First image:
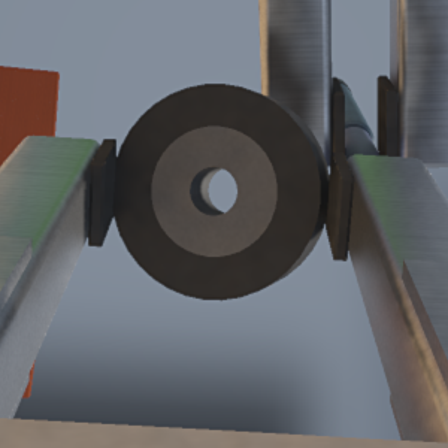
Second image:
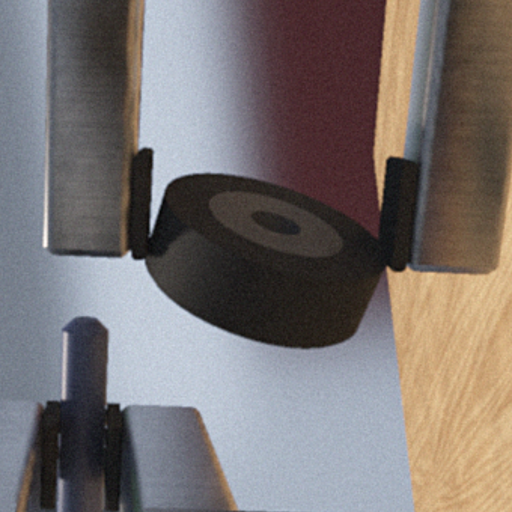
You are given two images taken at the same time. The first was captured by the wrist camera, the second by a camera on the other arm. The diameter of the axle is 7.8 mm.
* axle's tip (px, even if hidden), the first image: [374, 192]
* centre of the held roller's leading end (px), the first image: [230, 190]
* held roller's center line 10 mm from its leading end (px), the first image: [216, 191]
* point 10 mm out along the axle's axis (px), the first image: [382, 208]
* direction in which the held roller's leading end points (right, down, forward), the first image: [0.23, 0.07, 0.97]
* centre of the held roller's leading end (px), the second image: [250, 290]
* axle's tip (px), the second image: [85, 318]
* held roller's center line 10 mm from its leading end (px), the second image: [271, 234]
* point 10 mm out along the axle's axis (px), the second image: [87, 258]
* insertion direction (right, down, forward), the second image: [-0.03, 0.96, 0.27]
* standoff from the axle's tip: 6 mm
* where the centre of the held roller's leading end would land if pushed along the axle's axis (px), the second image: [247, 327]
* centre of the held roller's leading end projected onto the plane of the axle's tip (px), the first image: [230, 180]
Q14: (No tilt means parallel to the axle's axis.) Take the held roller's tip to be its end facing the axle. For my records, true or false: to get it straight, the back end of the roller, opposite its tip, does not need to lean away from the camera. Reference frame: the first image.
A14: False
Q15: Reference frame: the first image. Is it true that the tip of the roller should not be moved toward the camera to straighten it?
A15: No
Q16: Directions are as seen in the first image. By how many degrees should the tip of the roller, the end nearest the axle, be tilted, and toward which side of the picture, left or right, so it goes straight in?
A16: 10° to the left
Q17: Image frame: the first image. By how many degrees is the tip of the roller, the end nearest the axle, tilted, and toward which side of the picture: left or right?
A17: 10° to the right
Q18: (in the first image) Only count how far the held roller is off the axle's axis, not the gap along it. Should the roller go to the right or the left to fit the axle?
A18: It should go to the right.
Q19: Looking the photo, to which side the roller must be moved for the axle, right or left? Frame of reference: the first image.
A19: Right
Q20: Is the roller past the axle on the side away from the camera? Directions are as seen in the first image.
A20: No
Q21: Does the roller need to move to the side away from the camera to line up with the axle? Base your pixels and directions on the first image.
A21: Yes
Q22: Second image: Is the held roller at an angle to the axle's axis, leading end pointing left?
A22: yes
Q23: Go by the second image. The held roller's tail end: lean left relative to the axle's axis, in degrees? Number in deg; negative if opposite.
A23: -14
